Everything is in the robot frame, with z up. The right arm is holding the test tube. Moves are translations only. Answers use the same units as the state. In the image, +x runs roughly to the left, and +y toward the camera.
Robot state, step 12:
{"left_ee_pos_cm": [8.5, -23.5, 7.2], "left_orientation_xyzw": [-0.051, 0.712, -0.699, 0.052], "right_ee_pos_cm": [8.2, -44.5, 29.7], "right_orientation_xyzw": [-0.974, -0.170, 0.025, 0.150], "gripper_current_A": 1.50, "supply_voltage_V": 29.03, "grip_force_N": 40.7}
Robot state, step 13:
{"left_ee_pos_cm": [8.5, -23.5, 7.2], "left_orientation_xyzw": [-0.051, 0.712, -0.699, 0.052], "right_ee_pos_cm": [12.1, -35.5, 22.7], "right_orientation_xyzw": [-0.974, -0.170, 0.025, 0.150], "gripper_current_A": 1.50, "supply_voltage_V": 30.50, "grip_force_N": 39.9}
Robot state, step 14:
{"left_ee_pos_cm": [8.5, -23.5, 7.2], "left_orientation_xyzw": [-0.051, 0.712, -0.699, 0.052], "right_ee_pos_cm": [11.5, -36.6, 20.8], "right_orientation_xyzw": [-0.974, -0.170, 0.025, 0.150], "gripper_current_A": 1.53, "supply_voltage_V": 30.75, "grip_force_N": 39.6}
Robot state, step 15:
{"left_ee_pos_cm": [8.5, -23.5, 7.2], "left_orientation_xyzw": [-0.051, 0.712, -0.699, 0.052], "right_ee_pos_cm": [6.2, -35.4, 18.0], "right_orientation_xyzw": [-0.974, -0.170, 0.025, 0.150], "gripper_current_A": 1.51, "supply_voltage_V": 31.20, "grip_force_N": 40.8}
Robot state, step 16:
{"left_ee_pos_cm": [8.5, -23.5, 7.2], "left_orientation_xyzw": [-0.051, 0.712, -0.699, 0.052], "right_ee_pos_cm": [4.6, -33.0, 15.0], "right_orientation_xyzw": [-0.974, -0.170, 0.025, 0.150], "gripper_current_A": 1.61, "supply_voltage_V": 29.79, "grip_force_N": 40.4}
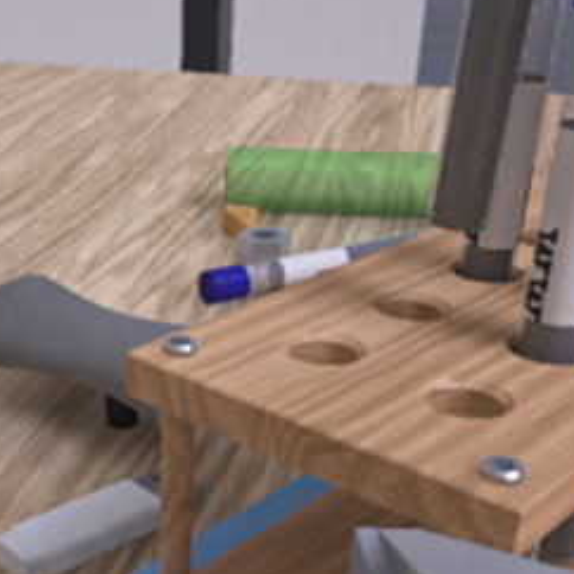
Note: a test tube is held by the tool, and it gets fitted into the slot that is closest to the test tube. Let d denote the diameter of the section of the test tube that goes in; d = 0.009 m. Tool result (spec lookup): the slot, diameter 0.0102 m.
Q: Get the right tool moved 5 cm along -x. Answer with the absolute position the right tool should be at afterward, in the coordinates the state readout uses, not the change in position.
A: [-0.4, -33.0, 15.0]

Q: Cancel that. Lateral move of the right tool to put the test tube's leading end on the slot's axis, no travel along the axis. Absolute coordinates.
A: [5.1, -33.3, 15.0]
